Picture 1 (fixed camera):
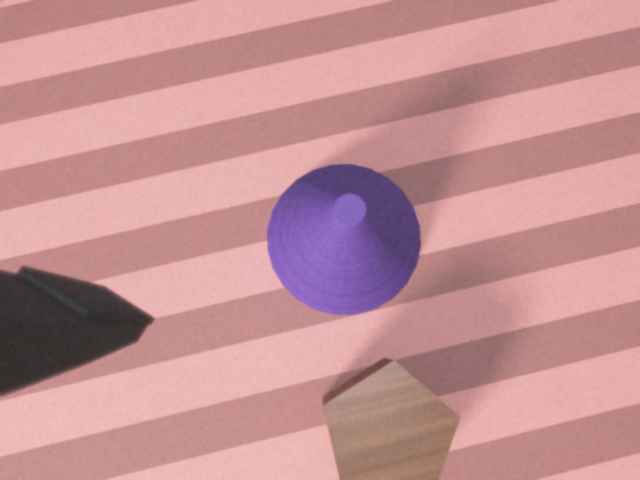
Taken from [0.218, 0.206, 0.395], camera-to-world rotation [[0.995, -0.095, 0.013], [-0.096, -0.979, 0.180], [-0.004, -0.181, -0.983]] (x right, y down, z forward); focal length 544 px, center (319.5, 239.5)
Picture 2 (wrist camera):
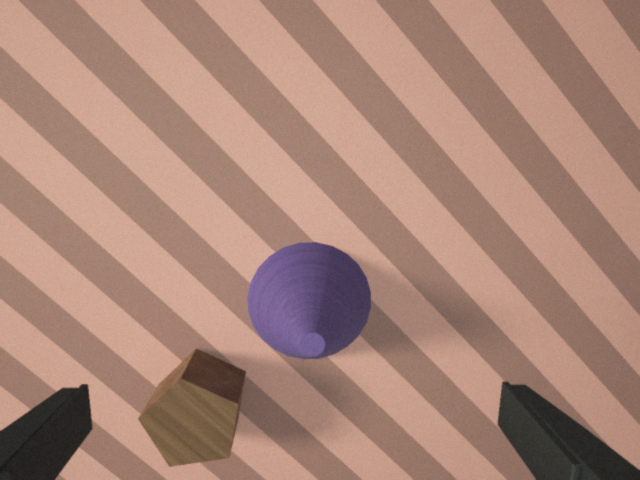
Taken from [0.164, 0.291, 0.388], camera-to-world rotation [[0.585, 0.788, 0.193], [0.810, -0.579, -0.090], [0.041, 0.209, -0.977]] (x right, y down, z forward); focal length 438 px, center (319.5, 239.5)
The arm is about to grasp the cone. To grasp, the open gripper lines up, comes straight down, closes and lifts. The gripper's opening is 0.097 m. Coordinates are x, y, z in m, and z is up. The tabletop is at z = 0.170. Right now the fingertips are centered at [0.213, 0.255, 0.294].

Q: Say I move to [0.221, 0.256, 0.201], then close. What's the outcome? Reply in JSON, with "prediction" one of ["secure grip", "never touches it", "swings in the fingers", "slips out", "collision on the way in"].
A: {"prediction": "slips out"}

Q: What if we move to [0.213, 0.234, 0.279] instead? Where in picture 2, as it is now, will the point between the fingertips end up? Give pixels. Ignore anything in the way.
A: [239, 414]
